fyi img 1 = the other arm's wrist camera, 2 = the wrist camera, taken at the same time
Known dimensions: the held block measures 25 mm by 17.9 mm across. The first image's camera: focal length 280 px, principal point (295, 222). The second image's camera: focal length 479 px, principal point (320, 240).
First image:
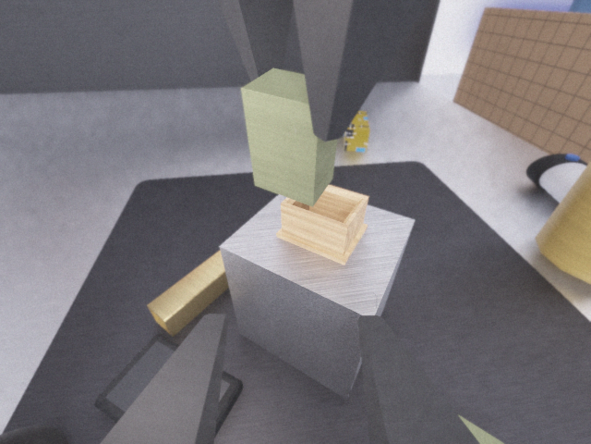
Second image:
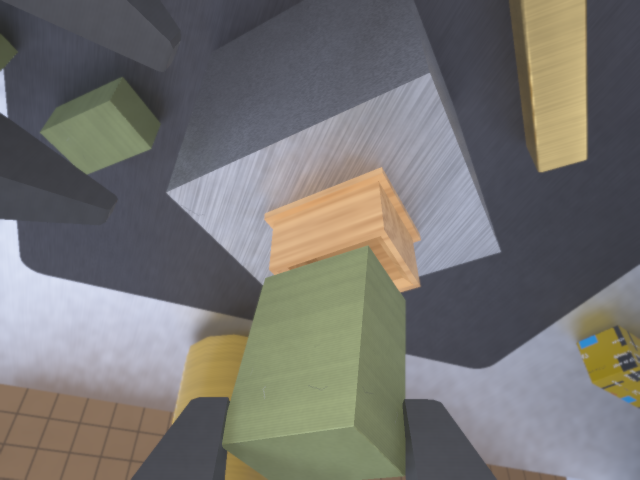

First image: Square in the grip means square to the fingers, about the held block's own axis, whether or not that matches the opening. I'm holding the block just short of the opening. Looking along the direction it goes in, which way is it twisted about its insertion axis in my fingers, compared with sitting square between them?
Counterclockwise
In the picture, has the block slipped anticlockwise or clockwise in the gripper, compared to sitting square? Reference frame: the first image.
anticlockwise
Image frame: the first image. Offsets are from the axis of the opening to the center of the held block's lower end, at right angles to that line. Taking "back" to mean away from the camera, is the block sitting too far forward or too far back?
too far forward
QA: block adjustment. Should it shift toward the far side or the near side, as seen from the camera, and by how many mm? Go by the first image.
Far side, 14 mm
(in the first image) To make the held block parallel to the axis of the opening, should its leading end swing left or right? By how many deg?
Right, 0.4°
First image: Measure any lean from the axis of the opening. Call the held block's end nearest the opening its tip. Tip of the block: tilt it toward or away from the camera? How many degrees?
Toward, 8.3°
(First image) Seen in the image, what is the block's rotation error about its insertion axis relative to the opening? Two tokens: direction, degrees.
anticlockwise 2.4
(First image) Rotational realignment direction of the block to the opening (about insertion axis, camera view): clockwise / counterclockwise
clockwise
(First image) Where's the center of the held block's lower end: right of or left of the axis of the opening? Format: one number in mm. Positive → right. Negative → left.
-14
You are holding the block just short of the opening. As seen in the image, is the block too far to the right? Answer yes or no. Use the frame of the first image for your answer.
No
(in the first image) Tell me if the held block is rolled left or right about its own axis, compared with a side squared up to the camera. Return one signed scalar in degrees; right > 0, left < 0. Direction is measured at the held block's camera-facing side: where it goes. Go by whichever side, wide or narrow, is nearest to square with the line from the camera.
-28.8
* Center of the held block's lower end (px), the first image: (294, 182)
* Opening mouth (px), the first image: (325, 199)
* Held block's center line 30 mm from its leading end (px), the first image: (293, 107)
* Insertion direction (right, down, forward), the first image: [0.00, 0.77, 0.64]
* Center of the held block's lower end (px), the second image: (335, 288)
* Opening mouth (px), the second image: (346, 278)
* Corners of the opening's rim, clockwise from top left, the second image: (287, 273), (376, 243), (403, 283), (320, 308)
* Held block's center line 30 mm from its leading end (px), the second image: (316, 420)
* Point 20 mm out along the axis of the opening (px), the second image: (348, 343)
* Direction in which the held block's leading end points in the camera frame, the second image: [0.13, -0.69, 0.72]
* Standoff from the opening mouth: 17 mm
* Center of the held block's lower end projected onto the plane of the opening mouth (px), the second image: (334, 229)
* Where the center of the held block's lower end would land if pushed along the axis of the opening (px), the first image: (294, 217)
